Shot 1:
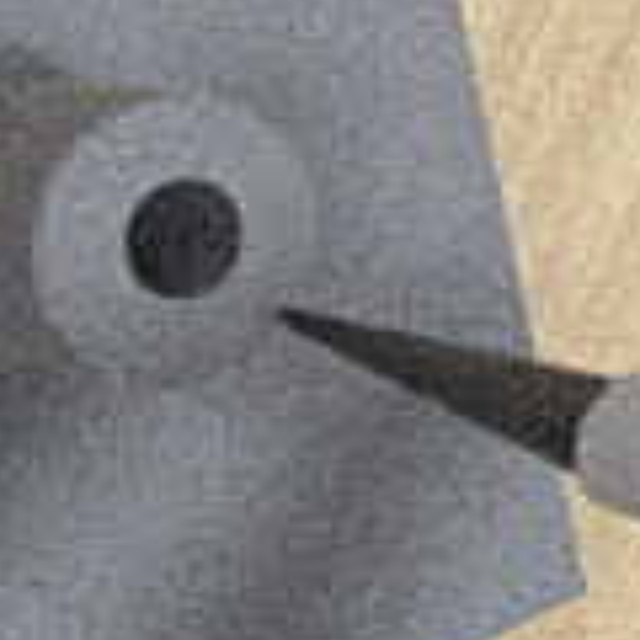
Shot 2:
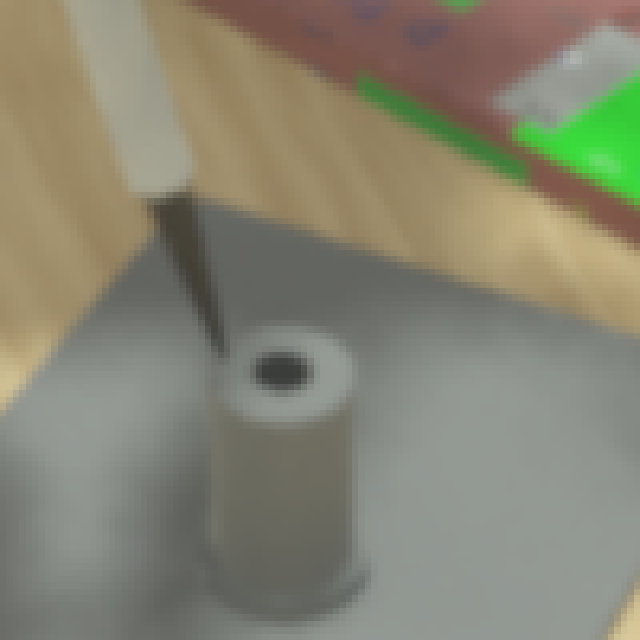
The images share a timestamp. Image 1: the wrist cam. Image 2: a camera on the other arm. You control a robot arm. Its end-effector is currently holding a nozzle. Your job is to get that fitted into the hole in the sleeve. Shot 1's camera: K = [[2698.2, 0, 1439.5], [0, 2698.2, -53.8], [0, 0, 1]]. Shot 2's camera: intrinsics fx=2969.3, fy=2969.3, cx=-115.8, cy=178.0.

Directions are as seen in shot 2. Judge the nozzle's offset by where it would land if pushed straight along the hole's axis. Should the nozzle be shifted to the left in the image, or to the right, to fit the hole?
It should be shifted to the right.
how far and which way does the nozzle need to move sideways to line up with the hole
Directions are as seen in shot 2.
6 mm right
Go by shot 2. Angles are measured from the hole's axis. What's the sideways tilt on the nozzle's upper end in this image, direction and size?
Left, 13°
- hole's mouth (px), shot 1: (184, 238)
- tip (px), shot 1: (286, 316)
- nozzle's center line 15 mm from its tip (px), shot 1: (476, 384)
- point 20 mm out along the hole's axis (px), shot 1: (388, 266)
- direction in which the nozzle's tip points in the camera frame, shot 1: [-0.86, -0.17, 0.48]
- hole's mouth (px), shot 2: (282, 371)
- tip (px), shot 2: (223, 357)
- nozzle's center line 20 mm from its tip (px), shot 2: (175, 217)
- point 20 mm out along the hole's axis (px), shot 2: (281, 227)
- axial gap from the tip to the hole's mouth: 2 mm
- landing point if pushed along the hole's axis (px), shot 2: (224, 374)
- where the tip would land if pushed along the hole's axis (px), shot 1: (262, 312)
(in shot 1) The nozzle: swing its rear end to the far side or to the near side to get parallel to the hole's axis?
near side
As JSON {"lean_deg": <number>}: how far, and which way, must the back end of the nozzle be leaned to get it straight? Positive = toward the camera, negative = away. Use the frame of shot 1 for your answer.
{"lean_deg": 11}
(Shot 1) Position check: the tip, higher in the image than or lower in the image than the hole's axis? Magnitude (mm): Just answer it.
3 mm lower
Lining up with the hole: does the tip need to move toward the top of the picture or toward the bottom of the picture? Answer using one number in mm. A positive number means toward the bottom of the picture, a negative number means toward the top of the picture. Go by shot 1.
-3
